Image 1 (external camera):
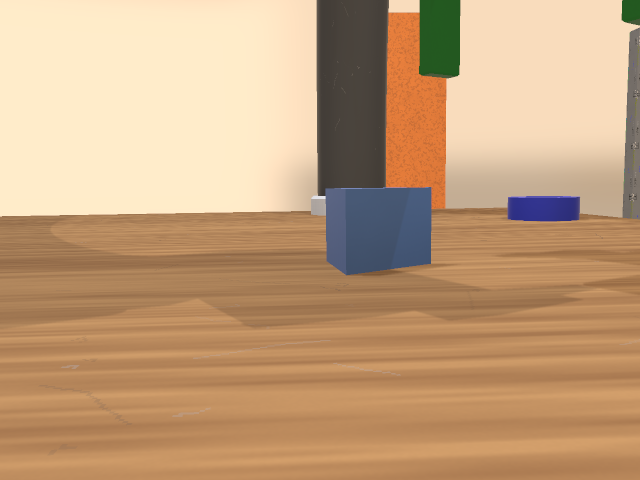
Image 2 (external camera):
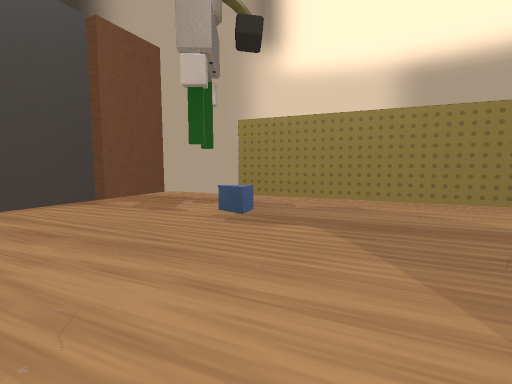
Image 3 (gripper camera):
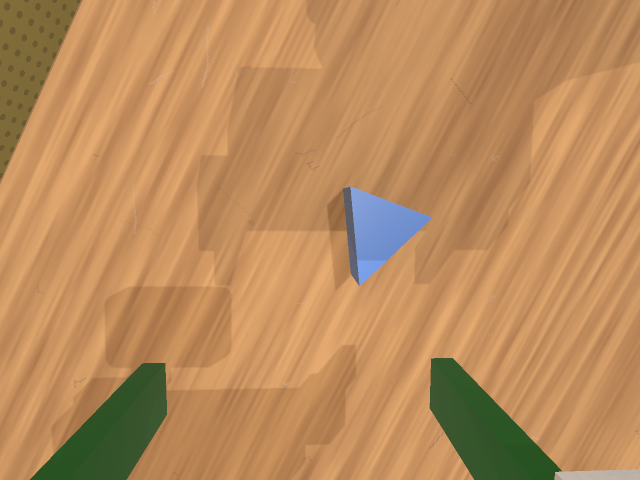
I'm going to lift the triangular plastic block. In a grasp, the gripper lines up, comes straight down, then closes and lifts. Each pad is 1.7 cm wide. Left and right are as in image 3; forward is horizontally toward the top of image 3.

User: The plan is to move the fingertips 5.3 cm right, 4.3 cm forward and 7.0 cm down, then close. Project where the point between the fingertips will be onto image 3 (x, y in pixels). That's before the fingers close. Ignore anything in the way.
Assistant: [406, 236]

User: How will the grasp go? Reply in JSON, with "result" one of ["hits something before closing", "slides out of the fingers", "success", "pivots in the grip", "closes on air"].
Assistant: {"result": "success"}
